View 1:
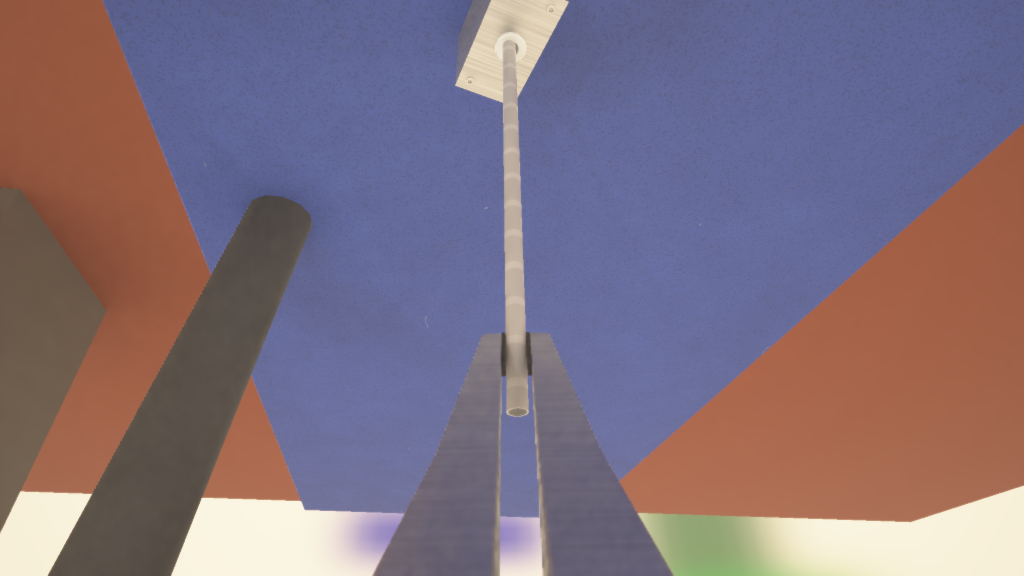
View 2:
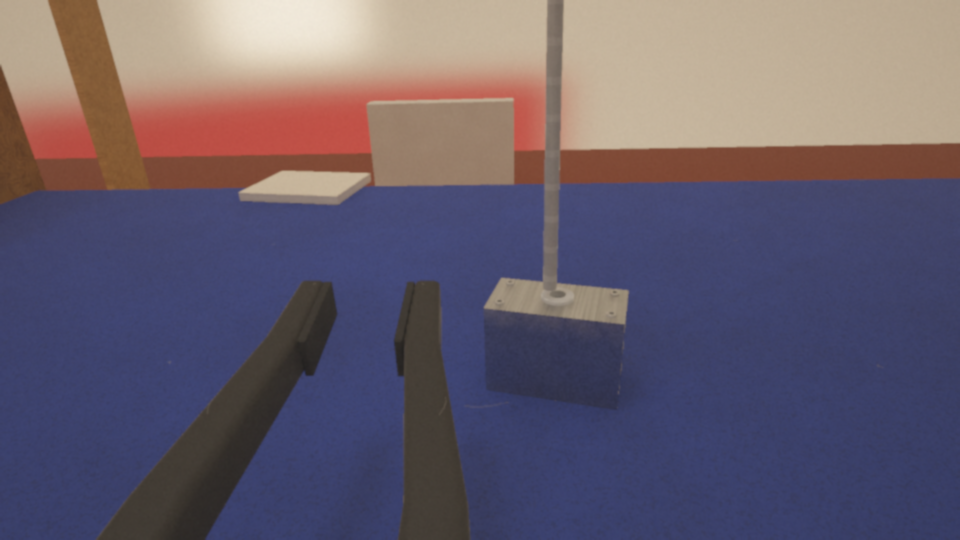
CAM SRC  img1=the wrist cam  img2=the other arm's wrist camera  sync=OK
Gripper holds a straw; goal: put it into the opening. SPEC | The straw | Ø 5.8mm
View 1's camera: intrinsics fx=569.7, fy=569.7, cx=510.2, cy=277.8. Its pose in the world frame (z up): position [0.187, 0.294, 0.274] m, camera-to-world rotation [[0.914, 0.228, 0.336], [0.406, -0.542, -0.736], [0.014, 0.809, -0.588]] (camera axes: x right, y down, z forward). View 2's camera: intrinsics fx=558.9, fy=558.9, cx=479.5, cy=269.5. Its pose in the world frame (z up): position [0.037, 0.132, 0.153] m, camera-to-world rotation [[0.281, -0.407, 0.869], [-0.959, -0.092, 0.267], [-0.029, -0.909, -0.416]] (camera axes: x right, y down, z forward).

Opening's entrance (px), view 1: (510, 49)
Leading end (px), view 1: (508, 46)
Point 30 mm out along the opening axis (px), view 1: (511, 90)
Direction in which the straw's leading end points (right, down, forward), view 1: [-0.02, -0.81, 0.59]
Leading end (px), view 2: (549, 287)
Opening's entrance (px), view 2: (557, 294)
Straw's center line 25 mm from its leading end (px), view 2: (550, 232)
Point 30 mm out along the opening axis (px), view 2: (559, 227)
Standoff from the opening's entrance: 3.7 mm
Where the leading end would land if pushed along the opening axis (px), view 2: (549, 295)
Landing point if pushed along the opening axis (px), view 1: (508, 41)
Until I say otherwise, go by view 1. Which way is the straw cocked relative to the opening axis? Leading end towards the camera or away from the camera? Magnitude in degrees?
0 deg
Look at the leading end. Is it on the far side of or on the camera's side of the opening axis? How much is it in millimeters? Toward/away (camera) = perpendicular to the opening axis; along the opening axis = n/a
Camera's side, 3.7 mm
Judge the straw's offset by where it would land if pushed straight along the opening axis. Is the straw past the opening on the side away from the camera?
No
